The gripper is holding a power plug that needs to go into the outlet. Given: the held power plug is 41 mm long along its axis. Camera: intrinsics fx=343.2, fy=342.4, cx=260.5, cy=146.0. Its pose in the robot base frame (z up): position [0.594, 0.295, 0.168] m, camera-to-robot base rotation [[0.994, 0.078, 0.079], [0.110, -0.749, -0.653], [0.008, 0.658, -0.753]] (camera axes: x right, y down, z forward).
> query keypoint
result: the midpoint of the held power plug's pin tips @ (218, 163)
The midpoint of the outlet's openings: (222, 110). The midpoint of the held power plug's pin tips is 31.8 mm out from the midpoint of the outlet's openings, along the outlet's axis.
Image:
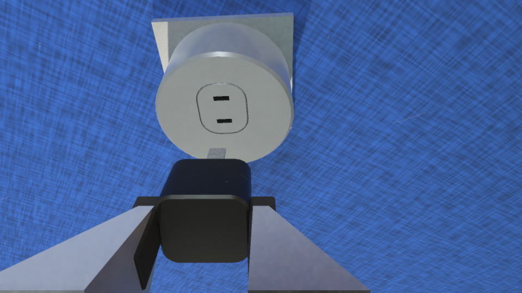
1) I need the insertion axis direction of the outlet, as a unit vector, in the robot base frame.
[0.00, 0.00, -1.00]
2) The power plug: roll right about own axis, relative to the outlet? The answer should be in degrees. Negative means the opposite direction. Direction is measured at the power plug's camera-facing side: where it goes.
2.5
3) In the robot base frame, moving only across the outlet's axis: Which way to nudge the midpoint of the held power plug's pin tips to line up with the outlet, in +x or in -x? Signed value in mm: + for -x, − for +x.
0.9
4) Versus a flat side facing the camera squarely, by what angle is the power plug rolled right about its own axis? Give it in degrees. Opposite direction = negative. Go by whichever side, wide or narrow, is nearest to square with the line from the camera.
-13.8
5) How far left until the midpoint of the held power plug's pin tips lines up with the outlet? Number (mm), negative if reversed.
1.1
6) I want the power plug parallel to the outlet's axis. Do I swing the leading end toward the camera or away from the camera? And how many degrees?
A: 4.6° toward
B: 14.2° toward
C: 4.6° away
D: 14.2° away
B
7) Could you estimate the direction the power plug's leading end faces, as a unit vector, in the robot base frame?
[0.03, -0.25, -0.97]
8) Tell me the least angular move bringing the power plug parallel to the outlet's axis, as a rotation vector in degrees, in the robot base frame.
[14, 2, 0]
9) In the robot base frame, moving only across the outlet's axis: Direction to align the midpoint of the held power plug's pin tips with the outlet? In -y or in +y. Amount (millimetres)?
3.7 mm +y
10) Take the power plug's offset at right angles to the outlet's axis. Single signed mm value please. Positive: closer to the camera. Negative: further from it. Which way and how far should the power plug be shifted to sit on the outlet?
3.6
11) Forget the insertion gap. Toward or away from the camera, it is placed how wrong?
Too far away from the camera
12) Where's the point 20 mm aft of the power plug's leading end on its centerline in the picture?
(212, 191)
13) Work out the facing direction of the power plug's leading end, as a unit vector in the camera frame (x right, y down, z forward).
[0.00, -0.45, 0.89]
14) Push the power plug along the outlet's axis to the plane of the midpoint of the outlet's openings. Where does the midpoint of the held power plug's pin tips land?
(224, 116)
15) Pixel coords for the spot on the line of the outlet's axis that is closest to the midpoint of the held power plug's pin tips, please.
(216, 156)
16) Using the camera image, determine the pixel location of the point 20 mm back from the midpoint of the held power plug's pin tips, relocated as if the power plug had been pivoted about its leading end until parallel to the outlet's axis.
(214, 202)
